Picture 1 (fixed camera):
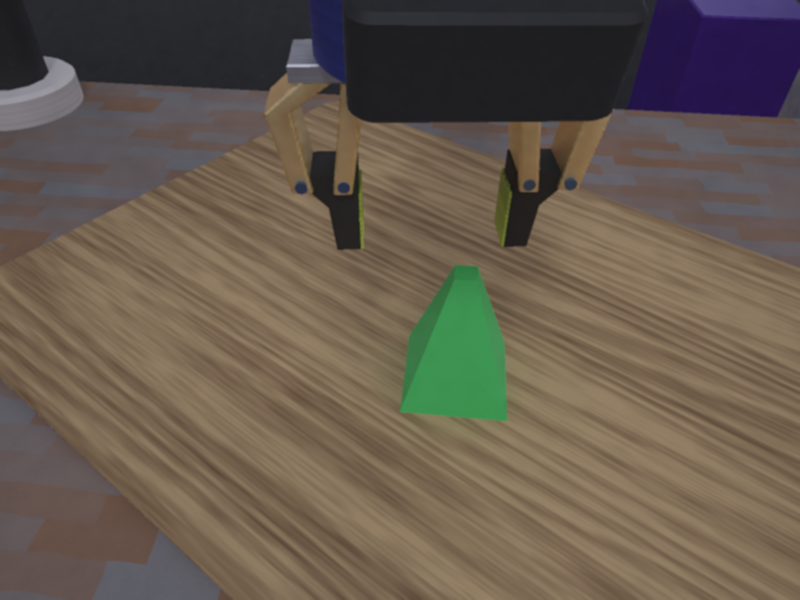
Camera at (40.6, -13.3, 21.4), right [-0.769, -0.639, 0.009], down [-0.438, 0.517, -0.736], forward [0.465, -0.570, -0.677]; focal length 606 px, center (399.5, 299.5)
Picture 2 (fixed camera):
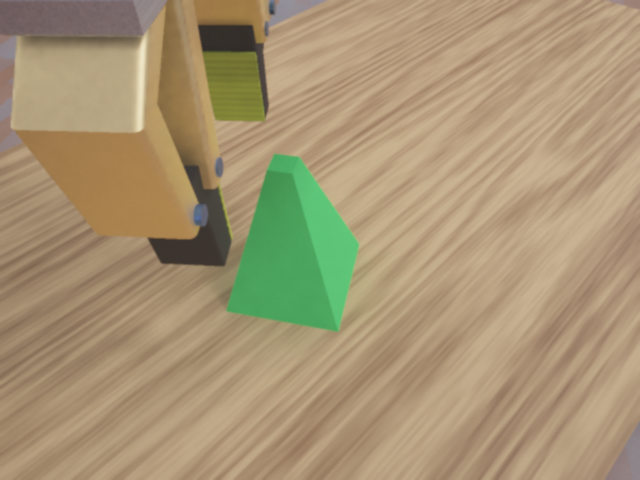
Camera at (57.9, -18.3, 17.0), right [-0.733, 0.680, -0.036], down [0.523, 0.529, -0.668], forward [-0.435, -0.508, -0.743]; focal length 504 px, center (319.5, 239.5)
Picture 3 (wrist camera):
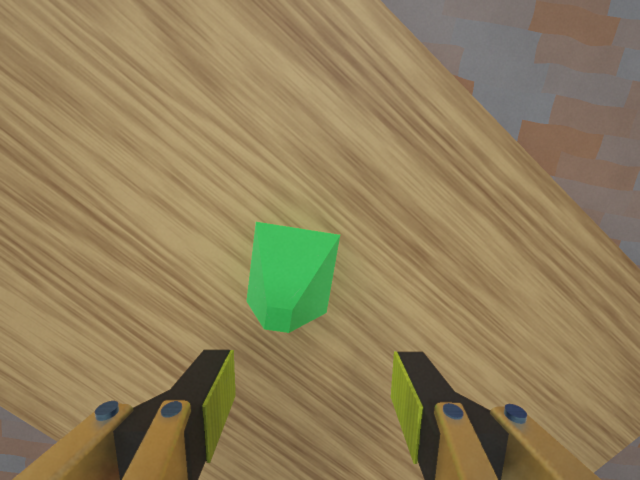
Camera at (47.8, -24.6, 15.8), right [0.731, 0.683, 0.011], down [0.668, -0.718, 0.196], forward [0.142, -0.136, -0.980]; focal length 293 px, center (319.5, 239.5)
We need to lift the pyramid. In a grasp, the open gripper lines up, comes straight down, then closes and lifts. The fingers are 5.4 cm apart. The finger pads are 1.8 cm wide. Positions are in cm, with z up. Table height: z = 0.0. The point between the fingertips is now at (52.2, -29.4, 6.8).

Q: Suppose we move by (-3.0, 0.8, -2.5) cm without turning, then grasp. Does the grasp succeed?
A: Yes.

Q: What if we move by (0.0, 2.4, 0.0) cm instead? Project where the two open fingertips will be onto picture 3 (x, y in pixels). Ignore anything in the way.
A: (282, 324) and (444, 326)

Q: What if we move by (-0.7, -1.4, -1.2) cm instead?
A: (206, 363) and (345, 365)
